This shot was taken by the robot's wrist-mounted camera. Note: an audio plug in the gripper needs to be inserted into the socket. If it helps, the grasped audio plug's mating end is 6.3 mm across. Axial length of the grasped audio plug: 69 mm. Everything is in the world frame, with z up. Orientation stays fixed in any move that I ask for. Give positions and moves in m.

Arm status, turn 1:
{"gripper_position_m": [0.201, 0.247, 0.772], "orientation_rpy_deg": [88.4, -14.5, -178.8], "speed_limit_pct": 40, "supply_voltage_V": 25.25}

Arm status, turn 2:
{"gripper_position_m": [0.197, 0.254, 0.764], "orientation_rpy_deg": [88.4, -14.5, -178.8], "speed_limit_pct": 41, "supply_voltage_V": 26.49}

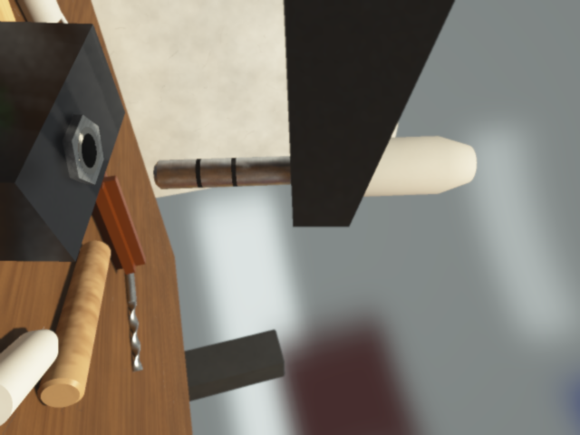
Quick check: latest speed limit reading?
41%
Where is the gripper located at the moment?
[0.197, 0.254, 0.764]
